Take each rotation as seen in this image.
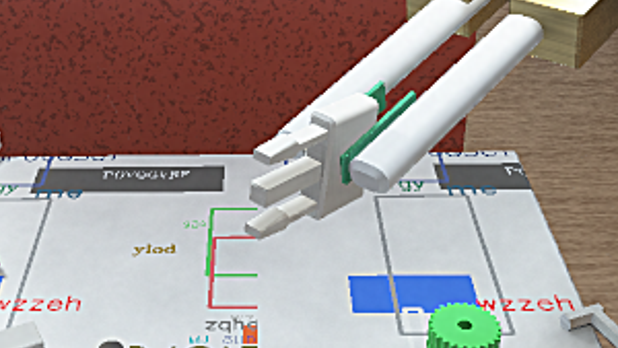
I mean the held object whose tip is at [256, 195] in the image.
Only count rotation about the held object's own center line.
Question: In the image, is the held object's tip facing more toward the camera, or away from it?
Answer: toward
